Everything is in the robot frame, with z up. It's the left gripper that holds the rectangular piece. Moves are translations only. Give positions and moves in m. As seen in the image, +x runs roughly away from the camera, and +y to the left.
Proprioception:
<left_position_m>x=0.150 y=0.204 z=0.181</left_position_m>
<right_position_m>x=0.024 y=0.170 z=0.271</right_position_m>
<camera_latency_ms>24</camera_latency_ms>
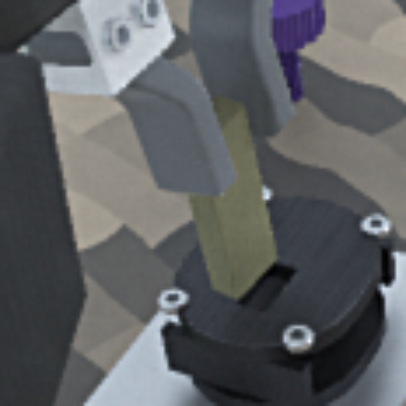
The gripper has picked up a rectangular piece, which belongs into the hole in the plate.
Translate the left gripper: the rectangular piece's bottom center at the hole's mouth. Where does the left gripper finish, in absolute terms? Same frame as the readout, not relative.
x=0.154 y=0.201 z=0.174
